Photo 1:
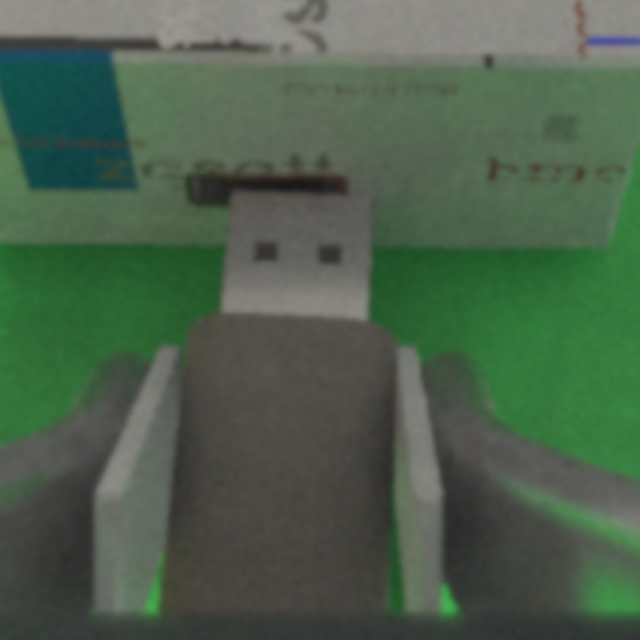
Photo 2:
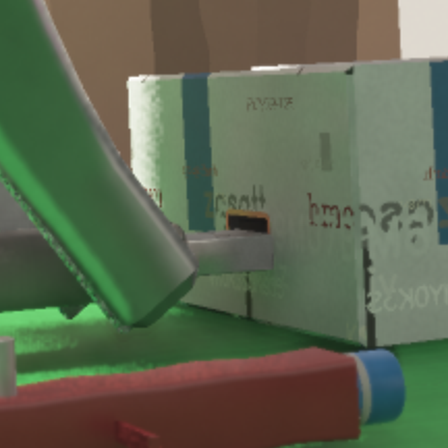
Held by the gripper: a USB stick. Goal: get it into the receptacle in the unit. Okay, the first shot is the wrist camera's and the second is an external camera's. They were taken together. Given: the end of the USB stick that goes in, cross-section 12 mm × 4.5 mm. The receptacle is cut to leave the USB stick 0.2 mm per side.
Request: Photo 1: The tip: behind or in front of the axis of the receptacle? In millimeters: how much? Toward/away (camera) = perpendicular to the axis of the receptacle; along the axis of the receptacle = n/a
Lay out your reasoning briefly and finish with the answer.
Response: Photo 1: tip at (303, 203), receptacle at (267, 190)
Photo 2: tip at (256, 248), receptacle at (248, 234)
Let g be the gap along the axis, d the offset away from photo 1's camera, and s the offset to the right in photo 1
s ≈ 3.1 mm
In photo 1 it looks 1.0 mm out along the axis: 0.89 g + 0.45 d - 0.01 s = 1.0
In photo 2 it looks 1.9 mm across the axis (down is positive): 0.99 d + 0.13 s = 1.9
Solving: g = 0.4 mm, d = 1.5 mm
So: 1.5 mm behind

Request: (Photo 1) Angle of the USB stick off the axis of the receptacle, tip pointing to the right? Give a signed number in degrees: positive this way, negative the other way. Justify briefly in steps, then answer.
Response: Tip at (303, 203)
30 mm back along its center line: (276, 560)
If it were straight, that would be at (294, 561)
The difference has a component of 17.7 px to the left
At about 13.24 px/mm, that's 17.7 / 13.24 = 1.3 mm
Its tail end leans asin(1.3 / 30) = 2° that way, so its tip points to the right
So: 2

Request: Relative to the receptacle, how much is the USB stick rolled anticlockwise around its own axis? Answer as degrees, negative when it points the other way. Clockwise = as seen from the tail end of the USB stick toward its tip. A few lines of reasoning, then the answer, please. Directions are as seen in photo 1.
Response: Across its tip, its midline runs from (233, 200) to (373, 206)
Matched to the receptacle, that would run from (233, 200) to (373, 207)
So it's rolled about 0°
So: 0

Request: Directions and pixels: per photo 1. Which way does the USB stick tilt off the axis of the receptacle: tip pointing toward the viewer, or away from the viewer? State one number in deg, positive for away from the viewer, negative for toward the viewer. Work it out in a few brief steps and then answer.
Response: Tip at (303, 203)
30 mm back along its center line: (276, 560)
If it were straight, that would be at (294, 561)
The difference has a component of 0.2 px toward the viewer
At about 3.73 px/mm, that's 0.2 / 3.73 = 0.1 mm
Its tail end leans asin(0.1 / 30) = 0° that way
So: 0

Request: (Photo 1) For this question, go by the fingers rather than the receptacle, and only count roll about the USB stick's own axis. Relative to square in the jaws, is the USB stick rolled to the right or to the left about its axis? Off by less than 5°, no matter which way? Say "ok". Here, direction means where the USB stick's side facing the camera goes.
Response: ok

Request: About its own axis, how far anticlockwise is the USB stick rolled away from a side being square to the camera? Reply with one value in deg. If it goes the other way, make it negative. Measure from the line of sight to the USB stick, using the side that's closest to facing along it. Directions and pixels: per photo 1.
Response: 3

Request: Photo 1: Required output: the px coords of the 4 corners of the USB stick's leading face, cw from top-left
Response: (232, 188), (373, 194), (372, 218), (234, 212)

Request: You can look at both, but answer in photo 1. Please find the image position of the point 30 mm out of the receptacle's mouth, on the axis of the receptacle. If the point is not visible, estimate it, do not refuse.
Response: (253, 548)

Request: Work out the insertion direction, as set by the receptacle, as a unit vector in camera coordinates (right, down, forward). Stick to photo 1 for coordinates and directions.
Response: [0.01, -0.82, 0.58]

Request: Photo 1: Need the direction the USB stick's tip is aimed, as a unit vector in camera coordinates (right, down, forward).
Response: [0.05, -0.81, 0.58]

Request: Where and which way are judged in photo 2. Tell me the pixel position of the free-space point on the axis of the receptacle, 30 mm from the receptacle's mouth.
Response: (27, 255)

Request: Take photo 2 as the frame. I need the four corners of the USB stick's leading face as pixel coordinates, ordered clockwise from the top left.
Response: (238, 229), (273, 234), (274, 269), (239, 263)

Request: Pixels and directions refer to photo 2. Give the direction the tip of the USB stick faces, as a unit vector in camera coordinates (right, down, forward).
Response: [0.92, -0.05, 0.39]

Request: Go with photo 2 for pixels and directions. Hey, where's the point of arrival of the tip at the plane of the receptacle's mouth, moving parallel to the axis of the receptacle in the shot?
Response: (258, 248)

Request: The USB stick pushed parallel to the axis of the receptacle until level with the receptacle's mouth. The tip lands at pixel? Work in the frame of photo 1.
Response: (303, 199)
